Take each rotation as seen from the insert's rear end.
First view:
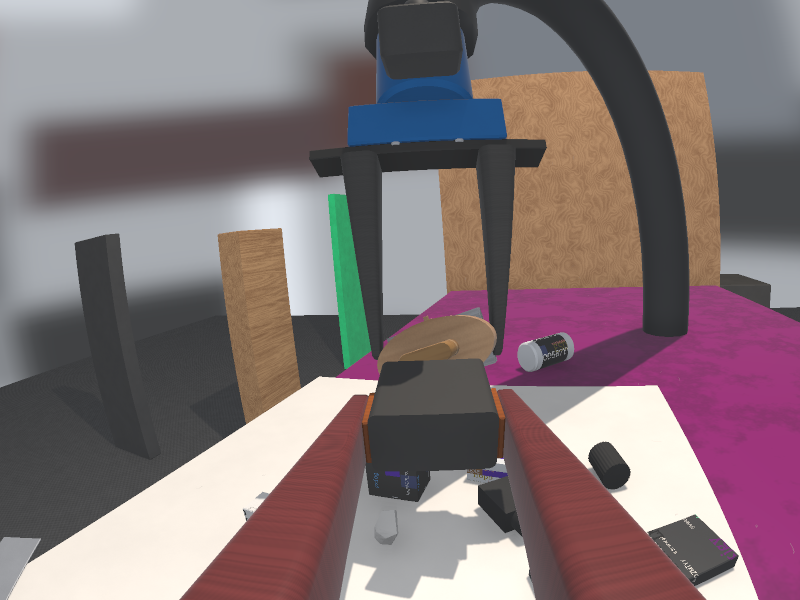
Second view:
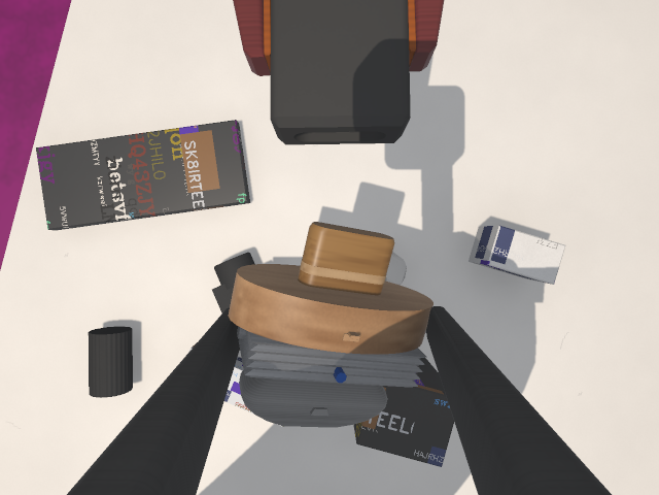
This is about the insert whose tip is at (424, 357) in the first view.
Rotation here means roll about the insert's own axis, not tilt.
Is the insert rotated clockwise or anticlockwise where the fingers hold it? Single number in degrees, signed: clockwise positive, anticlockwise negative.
+17

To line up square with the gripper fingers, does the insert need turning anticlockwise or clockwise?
Anticlockwise
